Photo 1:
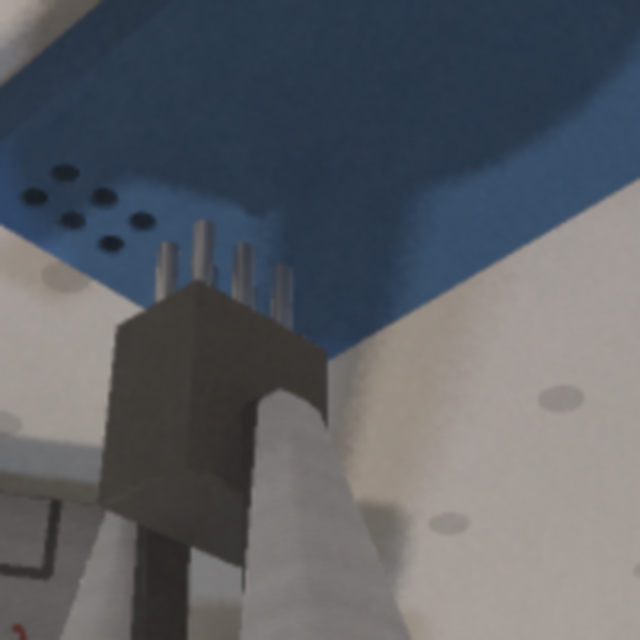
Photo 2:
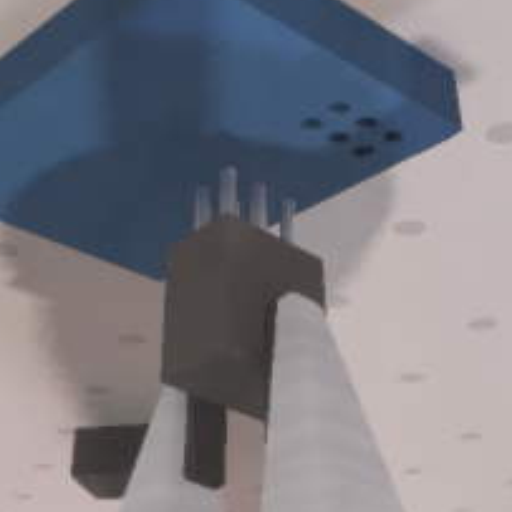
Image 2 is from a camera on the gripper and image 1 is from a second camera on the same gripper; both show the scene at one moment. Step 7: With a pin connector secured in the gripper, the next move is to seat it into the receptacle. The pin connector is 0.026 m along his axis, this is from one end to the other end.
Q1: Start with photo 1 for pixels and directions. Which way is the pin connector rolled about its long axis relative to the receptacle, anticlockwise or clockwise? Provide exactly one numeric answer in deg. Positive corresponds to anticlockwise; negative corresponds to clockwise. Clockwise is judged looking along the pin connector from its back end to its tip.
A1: 0
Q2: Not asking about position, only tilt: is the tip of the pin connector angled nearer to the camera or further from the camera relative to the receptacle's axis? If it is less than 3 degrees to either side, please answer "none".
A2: nearer
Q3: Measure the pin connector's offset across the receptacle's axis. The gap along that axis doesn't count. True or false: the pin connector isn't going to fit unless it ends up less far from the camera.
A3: False
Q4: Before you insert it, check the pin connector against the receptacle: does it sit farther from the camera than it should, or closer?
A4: Closer
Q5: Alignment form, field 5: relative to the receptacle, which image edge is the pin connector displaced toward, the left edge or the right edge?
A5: Right edge
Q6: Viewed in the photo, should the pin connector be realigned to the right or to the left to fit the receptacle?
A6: Left
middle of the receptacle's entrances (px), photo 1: [88, 211]
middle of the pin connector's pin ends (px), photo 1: [226, 259]
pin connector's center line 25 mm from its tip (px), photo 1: [214, 509]
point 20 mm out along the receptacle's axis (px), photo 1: [67, 377]
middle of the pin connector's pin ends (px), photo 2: [244, 195]
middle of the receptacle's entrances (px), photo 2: [351, 131]
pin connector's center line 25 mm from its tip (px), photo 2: [246, 380]
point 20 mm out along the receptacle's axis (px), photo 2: [361, 272]
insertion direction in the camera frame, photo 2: [0.01, -0.77, 0.64]
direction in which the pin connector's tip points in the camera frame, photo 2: [0.00, -0.71, 0.70]
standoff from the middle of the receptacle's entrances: 8.1 mm
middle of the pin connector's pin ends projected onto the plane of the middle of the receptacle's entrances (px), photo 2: [245, 142]
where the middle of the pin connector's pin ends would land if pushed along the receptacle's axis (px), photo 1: [228, 195]
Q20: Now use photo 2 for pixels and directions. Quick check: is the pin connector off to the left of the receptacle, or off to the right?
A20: It's off to the left.
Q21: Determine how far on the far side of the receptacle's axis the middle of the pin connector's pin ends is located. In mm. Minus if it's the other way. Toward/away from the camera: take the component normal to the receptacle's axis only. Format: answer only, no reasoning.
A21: 2.1
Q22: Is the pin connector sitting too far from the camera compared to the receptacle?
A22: Yes
